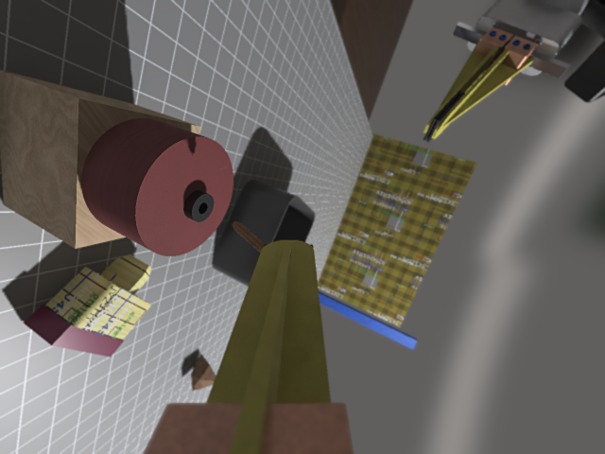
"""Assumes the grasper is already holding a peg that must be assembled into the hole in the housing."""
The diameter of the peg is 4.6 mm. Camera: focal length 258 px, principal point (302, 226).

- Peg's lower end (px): (234, 223)
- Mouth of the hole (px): (203, 208)
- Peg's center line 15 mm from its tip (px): (255, 242)
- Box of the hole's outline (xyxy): [198, 202, 207, 213]
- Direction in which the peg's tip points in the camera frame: [-0.76, -0.62, 0.19]
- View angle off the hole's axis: 53 deg
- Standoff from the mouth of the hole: 20.9 mm
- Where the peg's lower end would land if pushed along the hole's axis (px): (201, 208)
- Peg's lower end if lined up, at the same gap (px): (235, 222)
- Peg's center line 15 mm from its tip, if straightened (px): (259, 234)

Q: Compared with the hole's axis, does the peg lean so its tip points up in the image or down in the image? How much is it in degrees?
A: Up, 16 deg

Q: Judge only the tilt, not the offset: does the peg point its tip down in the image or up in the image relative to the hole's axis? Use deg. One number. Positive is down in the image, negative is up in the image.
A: -16

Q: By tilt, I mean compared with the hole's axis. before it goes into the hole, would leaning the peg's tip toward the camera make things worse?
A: yes
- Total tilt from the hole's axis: 17 deg
